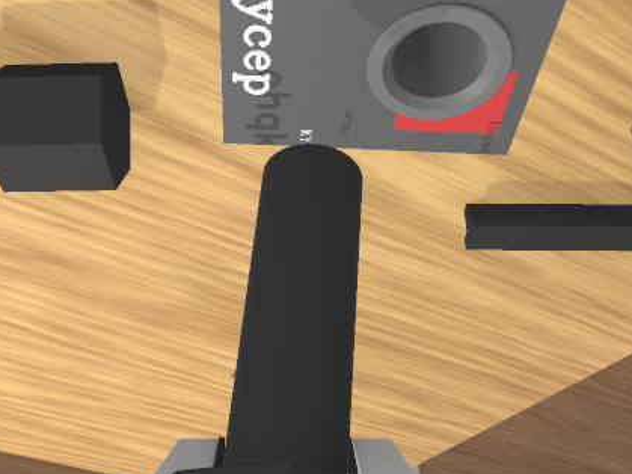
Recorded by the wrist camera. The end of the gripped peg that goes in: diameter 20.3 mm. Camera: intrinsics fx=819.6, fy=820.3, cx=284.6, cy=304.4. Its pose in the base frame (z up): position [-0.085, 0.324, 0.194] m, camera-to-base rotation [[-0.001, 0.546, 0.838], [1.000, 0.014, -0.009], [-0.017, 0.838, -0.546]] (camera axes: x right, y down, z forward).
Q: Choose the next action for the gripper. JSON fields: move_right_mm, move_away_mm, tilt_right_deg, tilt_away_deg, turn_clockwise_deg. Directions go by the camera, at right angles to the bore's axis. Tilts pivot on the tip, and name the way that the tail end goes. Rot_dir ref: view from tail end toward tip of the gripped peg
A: {"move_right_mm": 27.7, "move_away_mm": -0.9, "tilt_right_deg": 4, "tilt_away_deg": 0, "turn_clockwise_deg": 0}
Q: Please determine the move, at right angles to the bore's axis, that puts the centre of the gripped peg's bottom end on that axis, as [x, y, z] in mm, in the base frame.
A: [-4.8, 27.3, 0.0]
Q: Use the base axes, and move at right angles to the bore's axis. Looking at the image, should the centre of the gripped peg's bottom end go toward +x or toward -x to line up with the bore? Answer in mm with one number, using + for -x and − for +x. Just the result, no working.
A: 4.8
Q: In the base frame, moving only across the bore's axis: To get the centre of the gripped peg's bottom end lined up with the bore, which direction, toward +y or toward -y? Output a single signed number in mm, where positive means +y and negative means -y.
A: 27.3
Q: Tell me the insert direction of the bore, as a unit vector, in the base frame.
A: [0.00, 0.00, -1.00]
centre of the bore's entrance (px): [439, 68]
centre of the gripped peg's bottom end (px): [312, 179]
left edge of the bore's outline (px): [391, 72]
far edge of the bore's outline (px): [438, 103]
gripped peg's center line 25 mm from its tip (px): [303, 280]
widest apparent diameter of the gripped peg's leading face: 99 px
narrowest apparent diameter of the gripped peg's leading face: 67 px
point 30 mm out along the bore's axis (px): [452, 172]
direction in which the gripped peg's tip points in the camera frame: [0.09, -0.84, 0.54]
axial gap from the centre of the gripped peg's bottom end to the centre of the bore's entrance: 28.0 mm
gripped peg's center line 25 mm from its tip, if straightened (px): [312, 280]
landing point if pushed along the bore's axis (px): [312, 83]
